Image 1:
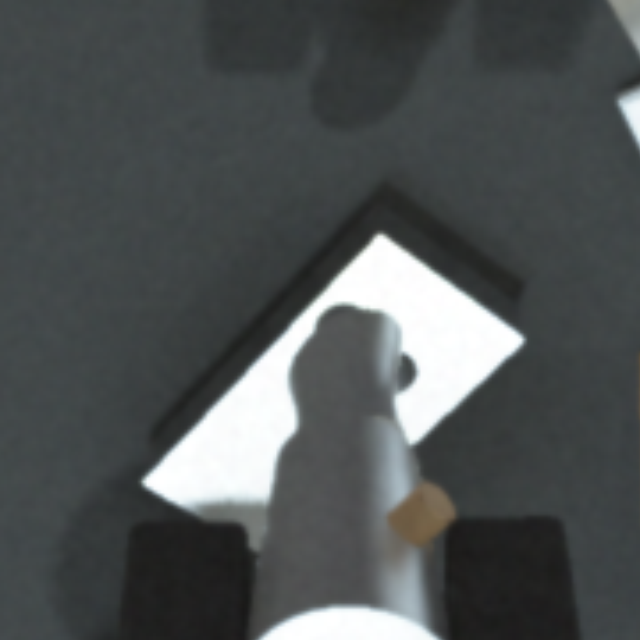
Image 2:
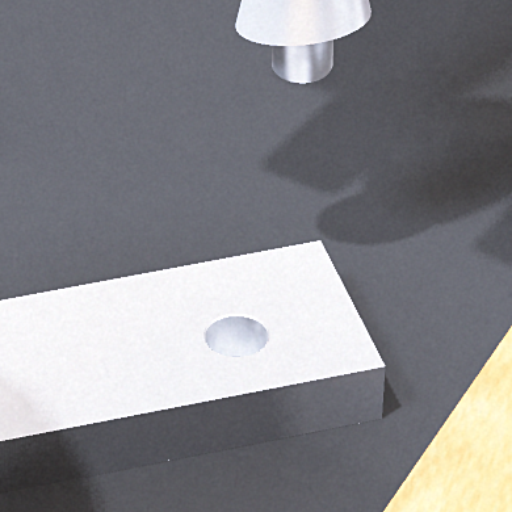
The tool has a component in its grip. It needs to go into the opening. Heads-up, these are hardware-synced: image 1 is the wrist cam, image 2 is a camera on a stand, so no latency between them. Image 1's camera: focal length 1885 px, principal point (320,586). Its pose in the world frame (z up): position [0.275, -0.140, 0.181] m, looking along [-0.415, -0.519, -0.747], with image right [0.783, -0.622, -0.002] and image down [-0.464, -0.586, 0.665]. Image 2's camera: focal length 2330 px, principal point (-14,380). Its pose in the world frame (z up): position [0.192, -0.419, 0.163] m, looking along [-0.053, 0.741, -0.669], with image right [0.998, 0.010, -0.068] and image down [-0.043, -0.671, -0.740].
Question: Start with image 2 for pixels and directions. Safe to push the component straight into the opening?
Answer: No. Shift the component 6.1 mm left and 19.0 mm closer to the camera. Then slide it straight in.
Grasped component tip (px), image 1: (344,326)
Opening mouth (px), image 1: (389,372)
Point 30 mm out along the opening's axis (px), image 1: (396,546)
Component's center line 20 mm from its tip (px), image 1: (345,452)
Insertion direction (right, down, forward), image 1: [0.00, -0.66, 0.75]
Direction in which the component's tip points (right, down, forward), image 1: [0.00, -0.66, 0.75]
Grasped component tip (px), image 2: (302,66)
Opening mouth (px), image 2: (236,335)
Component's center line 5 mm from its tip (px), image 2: (303,24)
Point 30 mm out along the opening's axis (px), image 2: (237,91)
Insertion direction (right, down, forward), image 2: [0.07, 0.74, 0.67]
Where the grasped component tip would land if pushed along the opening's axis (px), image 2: (297,218)
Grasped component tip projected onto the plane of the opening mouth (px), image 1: (342,221)
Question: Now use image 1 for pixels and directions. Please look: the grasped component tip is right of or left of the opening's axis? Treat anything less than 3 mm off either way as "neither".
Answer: Left
